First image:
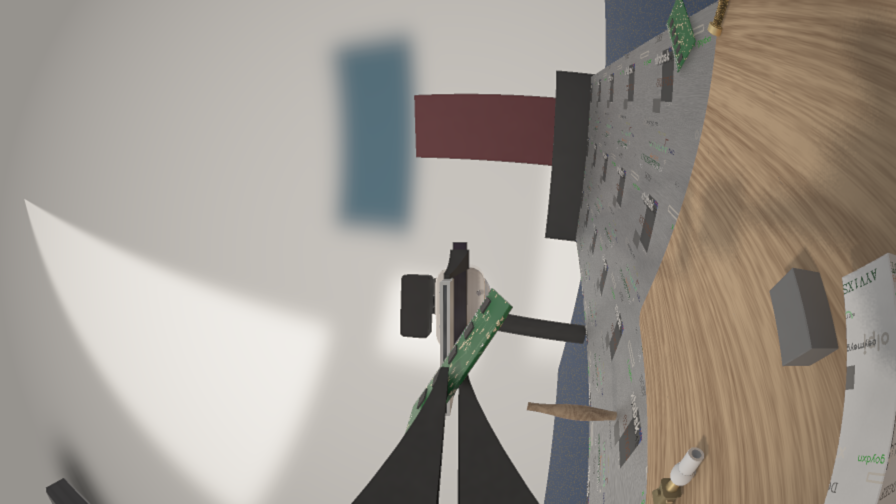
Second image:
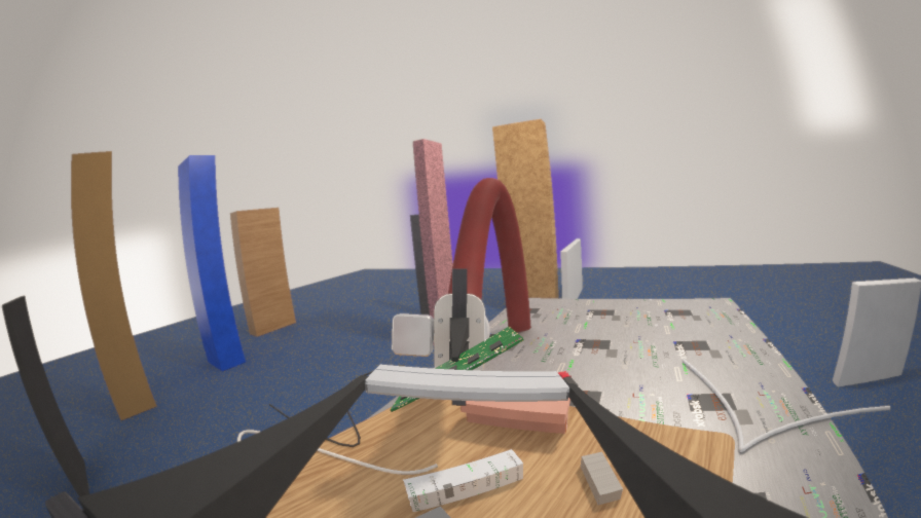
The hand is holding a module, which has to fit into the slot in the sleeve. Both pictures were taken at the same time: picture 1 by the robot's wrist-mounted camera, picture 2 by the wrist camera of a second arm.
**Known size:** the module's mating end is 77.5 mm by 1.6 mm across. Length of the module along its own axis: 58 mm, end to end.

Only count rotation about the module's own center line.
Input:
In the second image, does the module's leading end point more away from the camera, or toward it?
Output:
toward

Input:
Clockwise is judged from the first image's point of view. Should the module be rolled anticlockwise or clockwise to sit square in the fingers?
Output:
anticlockwise
